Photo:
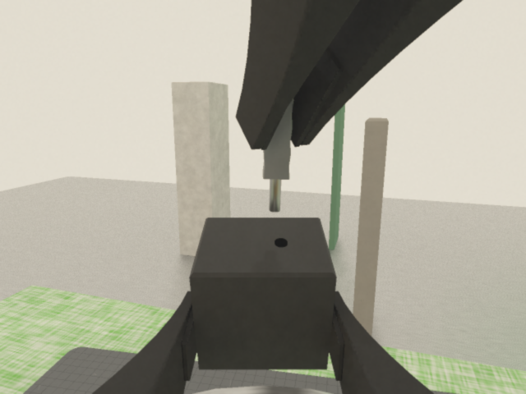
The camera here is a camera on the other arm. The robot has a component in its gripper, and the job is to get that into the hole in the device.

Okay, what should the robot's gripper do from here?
Tilt the component's tail end 7.3° to the near side, pivoting on its tip. Shift the component 0.17 cm right and 0.14 cm to the near side. Then push it straight in.
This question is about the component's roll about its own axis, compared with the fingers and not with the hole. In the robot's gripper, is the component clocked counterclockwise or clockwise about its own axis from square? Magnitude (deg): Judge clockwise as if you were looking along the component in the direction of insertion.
Can't tell exactly from this view: probably between 41.0° clockwise and 13.0° clockwise. A closer look or another angle would help.
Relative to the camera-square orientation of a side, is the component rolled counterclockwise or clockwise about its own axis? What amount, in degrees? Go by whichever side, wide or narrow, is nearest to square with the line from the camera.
Can't tell exactly from this view: probably between 1.0° clockwise and 27.0° counterclockwise. I'd look again from closer, or from another side.
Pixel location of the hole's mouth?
(281, 242)
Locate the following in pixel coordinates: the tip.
(274, 209)
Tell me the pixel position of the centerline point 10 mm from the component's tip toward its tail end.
(275, 168)
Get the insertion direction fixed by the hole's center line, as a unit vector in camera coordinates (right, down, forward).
[0.00, 0.90, 0.43]
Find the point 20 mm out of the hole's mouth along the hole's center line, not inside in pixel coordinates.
(282, 164)
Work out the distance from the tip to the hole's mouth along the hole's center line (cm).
0.82
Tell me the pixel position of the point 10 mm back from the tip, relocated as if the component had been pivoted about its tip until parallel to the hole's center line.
(275, 170)
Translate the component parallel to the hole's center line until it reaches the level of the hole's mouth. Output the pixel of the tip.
(274, 239)
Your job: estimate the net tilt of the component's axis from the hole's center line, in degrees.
7.4
